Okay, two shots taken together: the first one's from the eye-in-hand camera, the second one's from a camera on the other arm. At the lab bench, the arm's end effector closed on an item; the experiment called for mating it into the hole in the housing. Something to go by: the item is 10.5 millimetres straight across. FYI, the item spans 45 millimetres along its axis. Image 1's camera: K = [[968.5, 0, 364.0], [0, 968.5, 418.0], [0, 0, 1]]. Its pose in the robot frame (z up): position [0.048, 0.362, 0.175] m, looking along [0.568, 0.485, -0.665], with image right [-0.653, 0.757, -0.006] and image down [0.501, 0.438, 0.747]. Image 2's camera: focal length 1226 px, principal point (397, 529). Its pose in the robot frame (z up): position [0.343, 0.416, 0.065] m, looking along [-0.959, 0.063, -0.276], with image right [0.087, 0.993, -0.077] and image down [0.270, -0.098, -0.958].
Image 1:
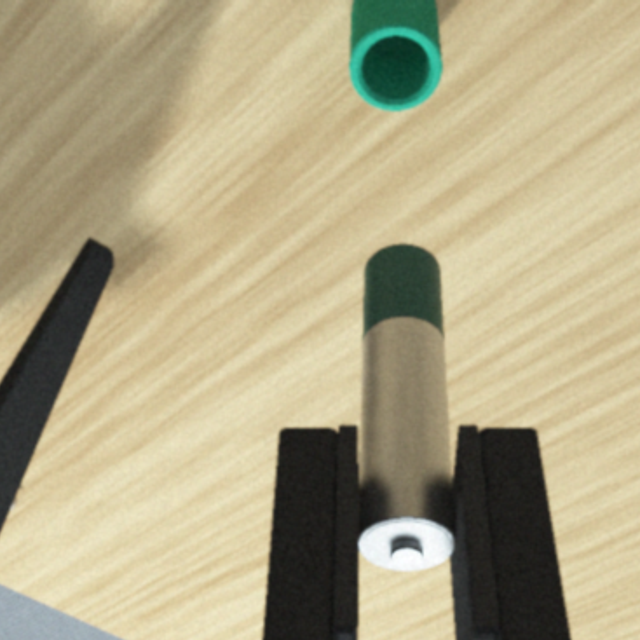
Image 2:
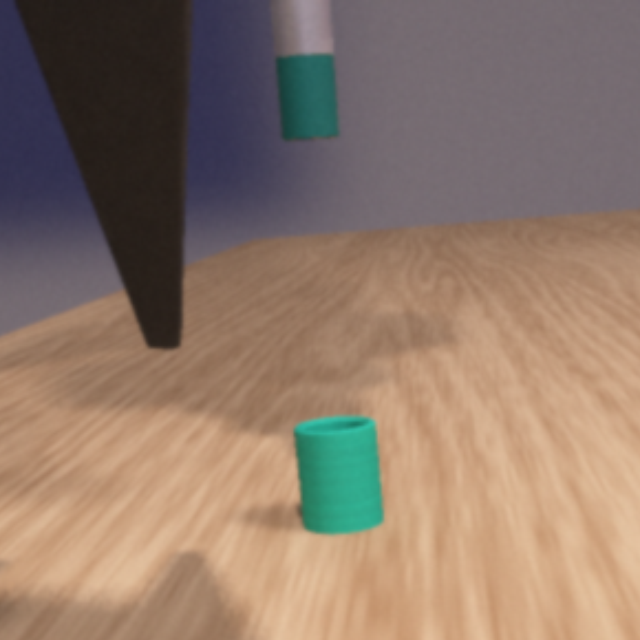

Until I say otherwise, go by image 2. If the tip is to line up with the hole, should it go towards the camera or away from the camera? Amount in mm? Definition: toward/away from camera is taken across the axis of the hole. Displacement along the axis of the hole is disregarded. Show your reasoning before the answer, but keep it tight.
Image 2: tip at (311, 139), hole at (334, 423)
Image 1: tip at (402, 271), hole at (395, 70)
Let g be the gap along the axis, d the offset away from image 2's camera, and s the offset to the right in image 2
s ≈ 0.5 mm
In image 2 it looks 51.5 mm out along the axis: 0.98 g + 0.19 d = 51.5
In image 1 it looks 25.8 mm out along the axis: 0.48 g - 0.62 d + 0.62 s = 25.8
Solving: g = 52.6 mm, d = -0.4 mm
=> Away, 0.4 mm
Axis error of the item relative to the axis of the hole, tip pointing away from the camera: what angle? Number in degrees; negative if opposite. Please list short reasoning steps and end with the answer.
If it were straight, the item would be seen about 92° from end-on
It's seen about 90° from end-on
Its back end leans 92 - 90 = 2° towards the camera, so its tip points away from the camera
=> 2
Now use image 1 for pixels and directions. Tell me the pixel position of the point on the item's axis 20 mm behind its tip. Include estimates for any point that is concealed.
(403, 380)
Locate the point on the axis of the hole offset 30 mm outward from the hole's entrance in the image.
(399, 171)
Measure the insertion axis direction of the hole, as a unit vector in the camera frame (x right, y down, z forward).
[0.01, -0.75, 0.66]
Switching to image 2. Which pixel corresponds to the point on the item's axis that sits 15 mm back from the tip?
(304, 51)
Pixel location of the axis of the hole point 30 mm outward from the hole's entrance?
(319, 266)
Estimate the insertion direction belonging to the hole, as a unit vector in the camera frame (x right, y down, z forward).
[0.08, 0.96, 0.28]
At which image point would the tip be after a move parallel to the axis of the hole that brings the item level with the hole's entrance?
(337, 424)
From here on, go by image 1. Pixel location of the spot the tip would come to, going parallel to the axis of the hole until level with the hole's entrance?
(396, 74)
